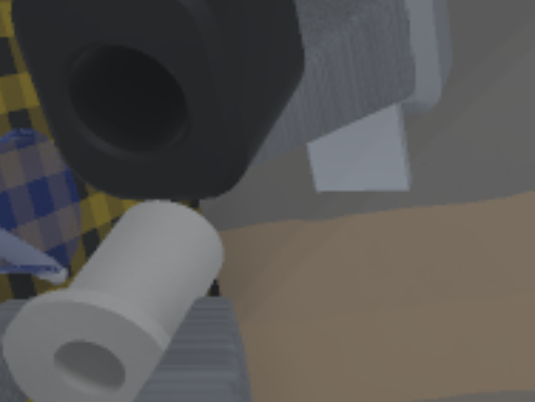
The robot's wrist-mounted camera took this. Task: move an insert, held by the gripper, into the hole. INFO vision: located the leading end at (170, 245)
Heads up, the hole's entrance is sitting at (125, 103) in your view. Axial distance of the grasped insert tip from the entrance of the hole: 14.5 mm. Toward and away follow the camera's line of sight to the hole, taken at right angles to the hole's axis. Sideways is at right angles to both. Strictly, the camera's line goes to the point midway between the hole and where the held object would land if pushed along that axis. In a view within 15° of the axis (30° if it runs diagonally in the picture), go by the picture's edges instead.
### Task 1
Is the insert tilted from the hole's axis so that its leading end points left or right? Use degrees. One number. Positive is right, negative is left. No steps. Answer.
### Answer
0
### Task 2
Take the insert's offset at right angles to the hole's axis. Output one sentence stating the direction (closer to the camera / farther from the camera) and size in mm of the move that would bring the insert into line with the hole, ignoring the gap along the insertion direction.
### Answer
Move it 2.8 mm closer to the camera.
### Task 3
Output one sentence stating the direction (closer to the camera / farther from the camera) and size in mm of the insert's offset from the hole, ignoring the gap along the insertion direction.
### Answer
The insert is 2.8 mm farther from the camera.
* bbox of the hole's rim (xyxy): [65, 48, 184, 155]
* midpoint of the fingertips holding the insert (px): (130, 319)
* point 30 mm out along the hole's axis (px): (6, 233)
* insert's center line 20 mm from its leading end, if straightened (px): (100, 351)
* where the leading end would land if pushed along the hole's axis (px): (210, 184)
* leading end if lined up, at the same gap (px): (74, 159)
